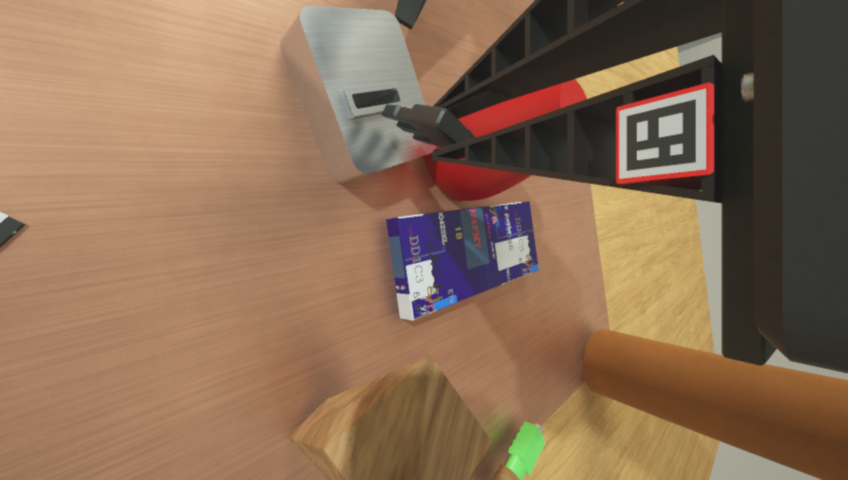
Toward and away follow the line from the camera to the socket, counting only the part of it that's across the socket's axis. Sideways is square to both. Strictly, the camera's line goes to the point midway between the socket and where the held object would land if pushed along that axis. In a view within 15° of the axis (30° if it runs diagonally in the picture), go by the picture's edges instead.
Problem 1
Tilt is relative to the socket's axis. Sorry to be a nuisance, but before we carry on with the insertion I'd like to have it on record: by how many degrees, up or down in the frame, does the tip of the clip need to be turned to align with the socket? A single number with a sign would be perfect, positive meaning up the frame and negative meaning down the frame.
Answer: -20.8°

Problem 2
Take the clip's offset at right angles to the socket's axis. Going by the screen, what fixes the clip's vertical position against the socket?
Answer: Bring it higher

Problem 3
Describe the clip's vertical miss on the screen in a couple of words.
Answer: Too far down

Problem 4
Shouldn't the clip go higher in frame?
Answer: Yes

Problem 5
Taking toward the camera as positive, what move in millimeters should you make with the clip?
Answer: 1.2 mm

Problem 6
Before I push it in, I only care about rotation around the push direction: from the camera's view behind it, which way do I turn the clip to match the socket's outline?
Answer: Counterclockwise

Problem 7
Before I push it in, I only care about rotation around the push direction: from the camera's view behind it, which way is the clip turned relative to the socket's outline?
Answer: Clockwise

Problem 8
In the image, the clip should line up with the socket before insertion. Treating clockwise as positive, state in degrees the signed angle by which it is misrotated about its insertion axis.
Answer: +39.4°

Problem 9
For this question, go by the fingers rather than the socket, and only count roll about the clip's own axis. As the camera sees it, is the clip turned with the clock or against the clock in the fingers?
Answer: with

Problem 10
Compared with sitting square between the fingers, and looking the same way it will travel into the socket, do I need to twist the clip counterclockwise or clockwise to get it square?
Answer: counterclockwise
